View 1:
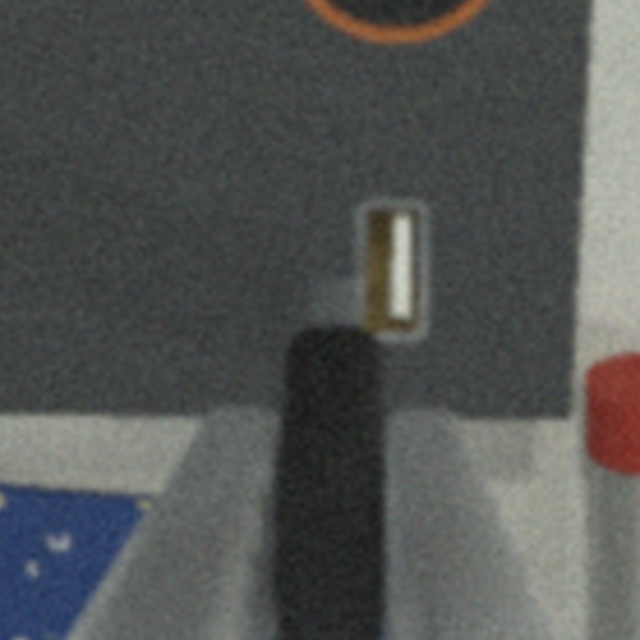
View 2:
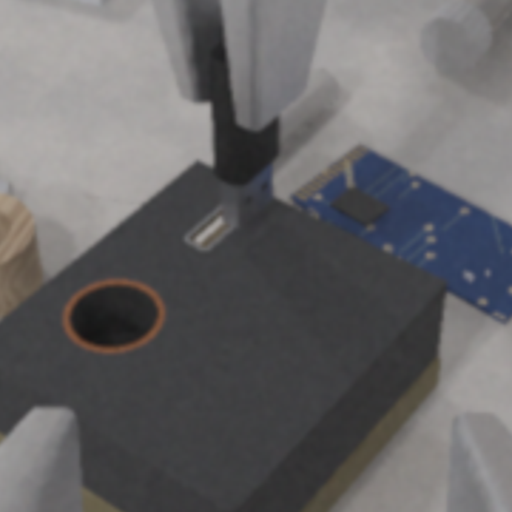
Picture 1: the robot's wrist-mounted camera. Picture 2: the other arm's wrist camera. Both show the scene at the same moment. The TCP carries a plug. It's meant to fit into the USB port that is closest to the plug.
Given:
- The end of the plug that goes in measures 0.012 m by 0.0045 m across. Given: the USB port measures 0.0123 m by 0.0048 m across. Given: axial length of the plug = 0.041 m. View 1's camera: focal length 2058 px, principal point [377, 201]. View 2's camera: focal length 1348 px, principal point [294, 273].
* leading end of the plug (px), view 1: [337, 339]
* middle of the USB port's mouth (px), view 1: [392, 271]
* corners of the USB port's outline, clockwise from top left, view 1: [365, 207], [420, 208], [417, 333], [364, 333]
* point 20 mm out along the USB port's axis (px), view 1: [394, 371]
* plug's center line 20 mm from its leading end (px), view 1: [333, 448]
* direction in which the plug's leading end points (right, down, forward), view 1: [0.00, -0.37, 0.93]
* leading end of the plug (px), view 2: [248, 210]
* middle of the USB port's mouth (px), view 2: [215, 227]
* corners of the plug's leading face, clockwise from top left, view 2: [221, 221], [257, 190], [274, 198], [238, 230]
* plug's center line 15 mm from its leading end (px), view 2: [246, 152]
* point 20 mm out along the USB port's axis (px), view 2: [211, 151]
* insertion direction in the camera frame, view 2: [-0.01, 0.72, 0.70]
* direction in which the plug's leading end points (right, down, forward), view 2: [-0.01, 0.72, 0.70]
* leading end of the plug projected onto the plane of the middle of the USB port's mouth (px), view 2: [248, 223]
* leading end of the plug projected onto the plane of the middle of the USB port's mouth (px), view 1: [338, 321]
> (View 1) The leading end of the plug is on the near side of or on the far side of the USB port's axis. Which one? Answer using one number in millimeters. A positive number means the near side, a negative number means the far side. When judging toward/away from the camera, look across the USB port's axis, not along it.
-5.0
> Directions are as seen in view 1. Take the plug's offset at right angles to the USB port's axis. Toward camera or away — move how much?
5.0 mm toward the camera.
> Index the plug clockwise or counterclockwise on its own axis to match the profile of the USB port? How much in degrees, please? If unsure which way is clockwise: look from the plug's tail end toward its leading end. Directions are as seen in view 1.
0°
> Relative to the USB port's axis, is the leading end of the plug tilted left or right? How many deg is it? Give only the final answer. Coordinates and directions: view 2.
0°
